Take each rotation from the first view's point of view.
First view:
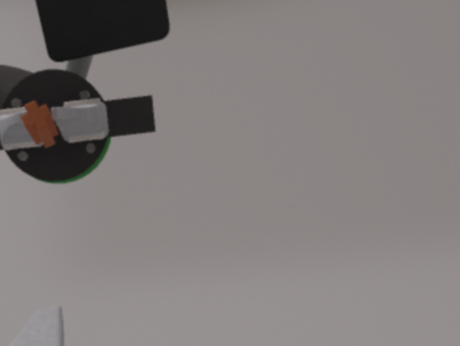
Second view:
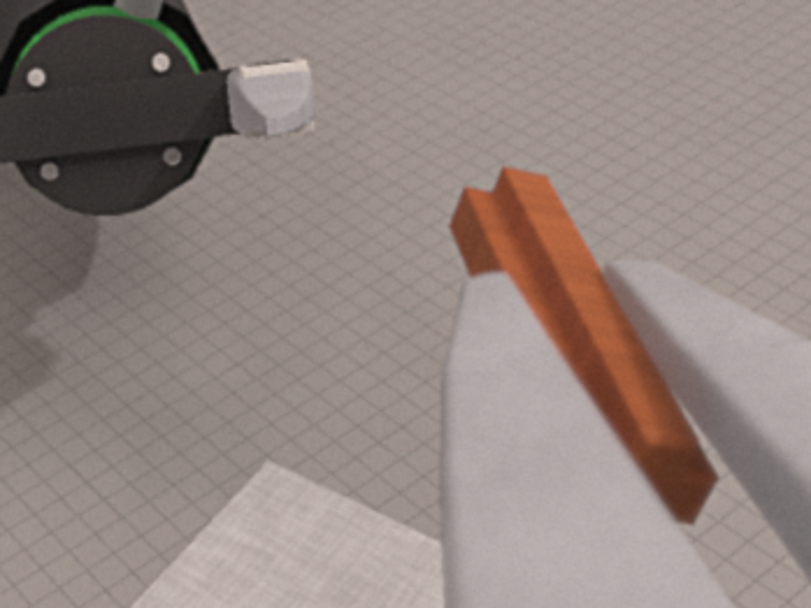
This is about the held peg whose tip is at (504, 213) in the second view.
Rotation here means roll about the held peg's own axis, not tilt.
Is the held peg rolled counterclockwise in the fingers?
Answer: Yes
